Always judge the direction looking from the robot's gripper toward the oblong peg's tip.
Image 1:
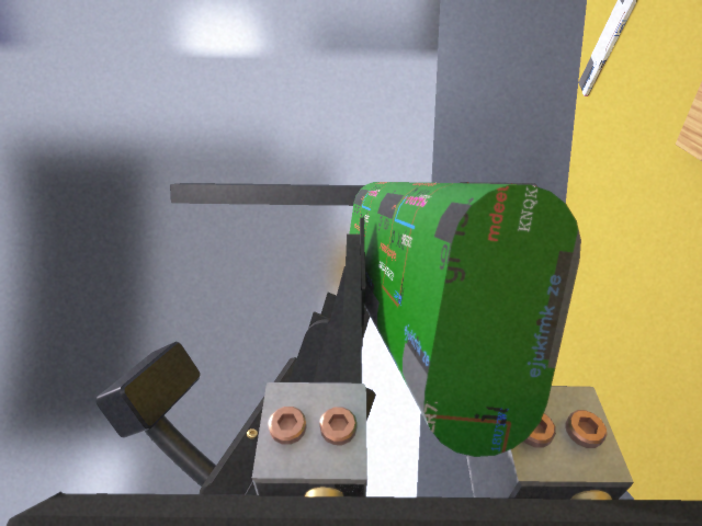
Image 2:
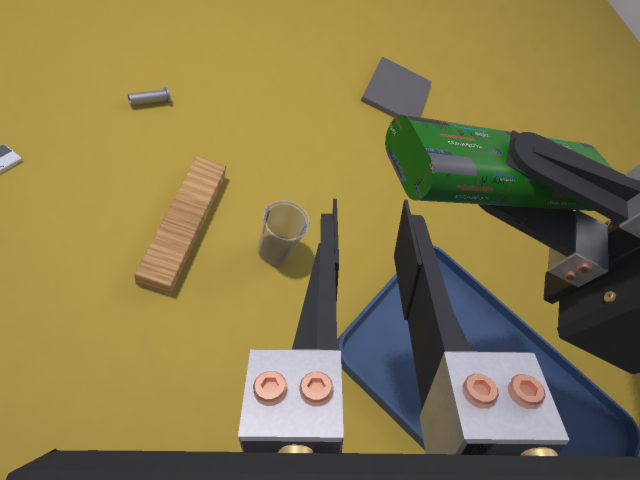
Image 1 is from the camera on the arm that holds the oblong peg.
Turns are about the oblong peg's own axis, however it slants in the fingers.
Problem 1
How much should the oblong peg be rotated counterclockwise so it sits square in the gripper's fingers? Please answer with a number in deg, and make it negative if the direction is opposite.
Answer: 8
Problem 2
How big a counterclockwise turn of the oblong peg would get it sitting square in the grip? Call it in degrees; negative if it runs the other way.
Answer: 8
